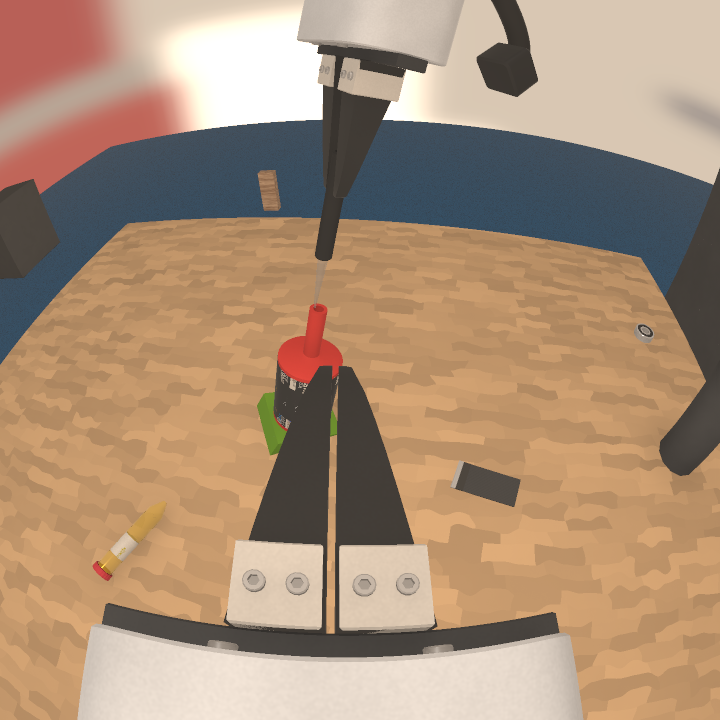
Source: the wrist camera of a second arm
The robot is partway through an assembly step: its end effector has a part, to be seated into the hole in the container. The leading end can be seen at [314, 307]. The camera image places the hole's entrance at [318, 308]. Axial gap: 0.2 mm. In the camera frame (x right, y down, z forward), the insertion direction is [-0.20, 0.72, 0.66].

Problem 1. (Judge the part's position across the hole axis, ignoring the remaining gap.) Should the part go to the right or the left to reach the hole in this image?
The right
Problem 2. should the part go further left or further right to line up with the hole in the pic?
further right
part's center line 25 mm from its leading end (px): [320, 275]
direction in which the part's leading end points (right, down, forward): [-0.20, 0.72, 0.66]
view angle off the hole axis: 55°
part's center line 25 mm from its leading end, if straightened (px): [320, 275]
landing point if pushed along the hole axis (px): [314, 307]
